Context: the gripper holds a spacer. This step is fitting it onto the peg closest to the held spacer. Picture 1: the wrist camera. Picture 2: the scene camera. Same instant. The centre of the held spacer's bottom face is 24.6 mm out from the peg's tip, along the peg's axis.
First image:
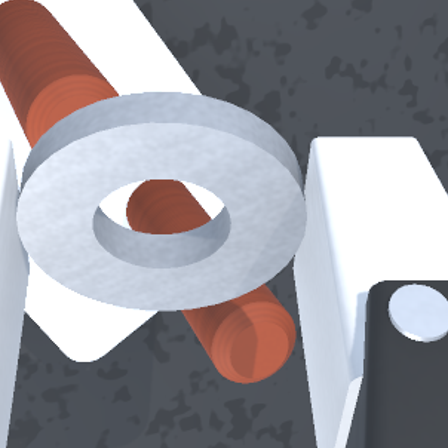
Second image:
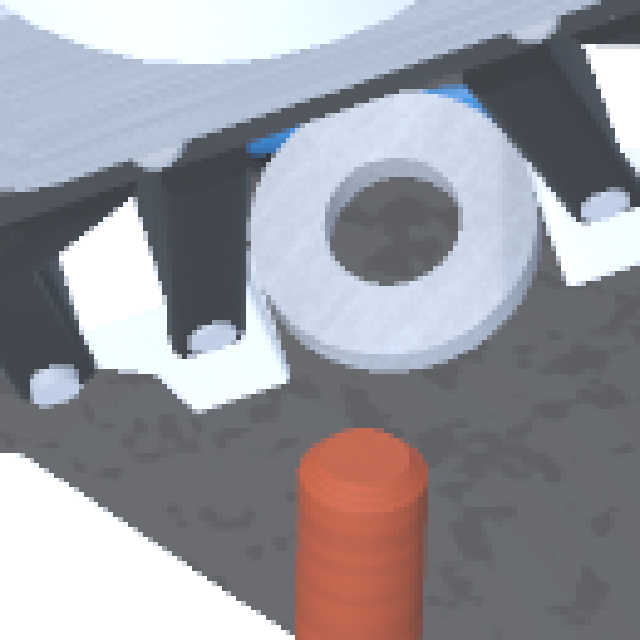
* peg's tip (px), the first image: [80, 129]
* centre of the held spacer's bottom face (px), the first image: [161, 192]
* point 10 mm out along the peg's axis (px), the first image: [99, 158]
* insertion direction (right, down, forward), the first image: [-0.29, -0.25, 0.93]
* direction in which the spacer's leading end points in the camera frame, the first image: [0.00, -0.64, 0.77]
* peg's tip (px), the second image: [364, 456]
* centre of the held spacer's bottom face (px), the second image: [398, 239]
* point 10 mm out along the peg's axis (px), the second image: [367, 375]
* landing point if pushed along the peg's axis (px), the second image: [390, 443]
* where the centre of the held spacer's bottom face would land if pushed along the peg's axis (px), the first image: [103, 113]
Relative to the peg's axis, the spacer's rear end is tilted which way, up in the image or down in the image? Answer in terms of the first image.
down
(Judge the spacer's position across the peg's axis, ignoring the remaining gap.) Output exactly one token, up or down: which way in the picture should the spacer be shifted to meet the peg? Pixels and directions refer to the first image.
down
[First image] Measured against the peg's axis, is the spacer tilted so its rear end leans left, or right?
left
